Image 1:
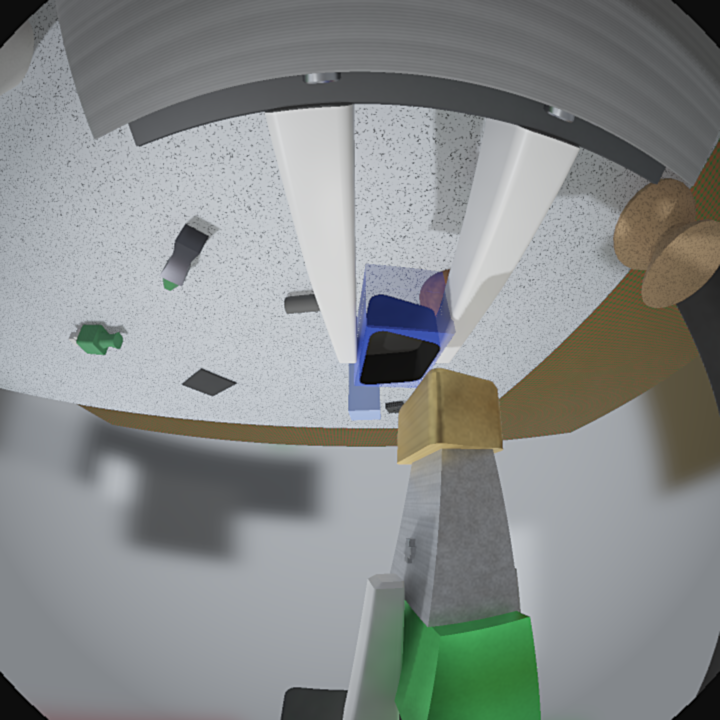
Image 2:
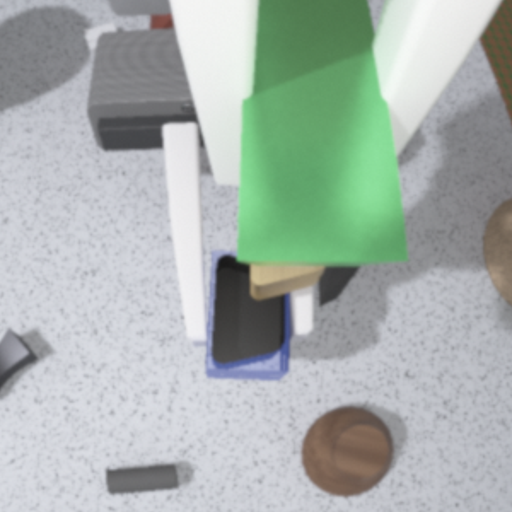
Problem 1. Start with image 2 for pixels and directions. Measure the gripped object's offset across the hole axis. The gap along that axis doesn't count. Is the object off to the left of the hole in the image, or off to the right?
It's off to the right.

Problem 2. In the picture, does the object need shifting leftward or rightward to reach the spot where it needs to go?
It needs shifting leftward.

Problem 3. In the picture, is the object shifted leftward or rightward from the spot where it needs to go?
It's shifted rightward.

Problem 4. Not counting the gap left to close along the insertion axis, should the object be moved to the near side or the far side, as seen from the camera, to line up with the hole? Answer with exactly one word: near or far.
near

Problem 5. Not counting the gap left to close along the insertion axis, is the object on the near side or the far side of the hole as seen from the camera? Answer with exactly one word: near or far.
far

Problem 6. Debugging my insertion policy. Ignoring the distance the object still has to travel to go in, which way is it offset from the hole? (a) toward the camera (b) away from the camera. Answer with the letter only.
b

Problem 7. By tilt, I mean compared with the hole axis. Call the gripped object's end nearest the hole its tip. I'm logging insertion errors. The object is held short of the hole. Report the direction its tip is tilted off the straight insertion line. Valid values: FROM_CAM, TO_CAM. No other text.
FROM_CAM

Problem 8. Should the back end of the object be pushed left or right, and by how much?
Right, 3°
